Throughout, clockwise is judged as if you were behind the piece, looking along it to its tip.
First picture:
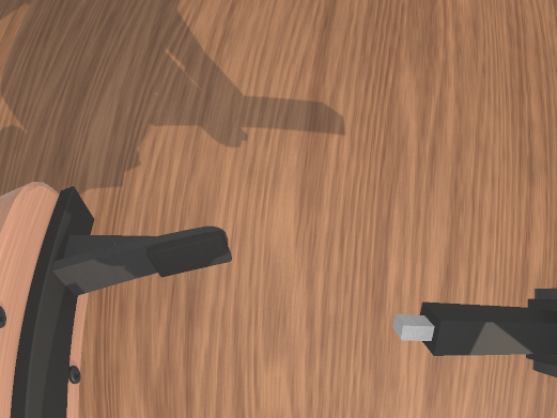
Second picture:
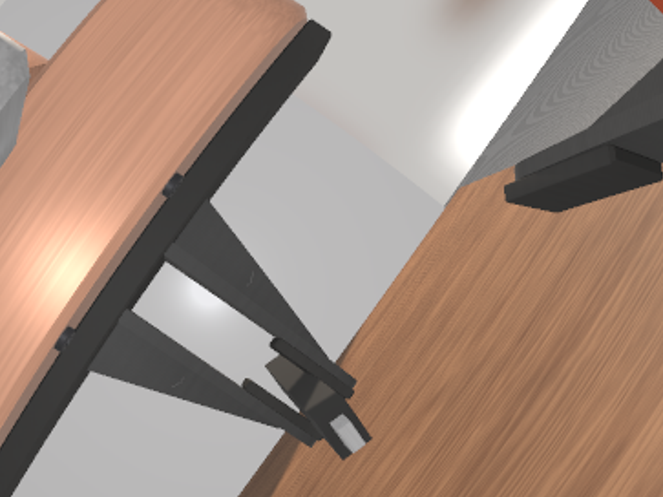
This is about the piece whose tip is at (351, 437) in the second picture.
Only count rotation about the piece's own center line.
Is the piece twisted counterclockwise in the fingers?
Yes

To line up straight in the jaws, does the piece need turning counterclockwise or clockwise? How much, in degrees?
Clockwise, 19 degrees

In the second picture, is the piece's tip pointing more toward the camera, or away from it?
Toward
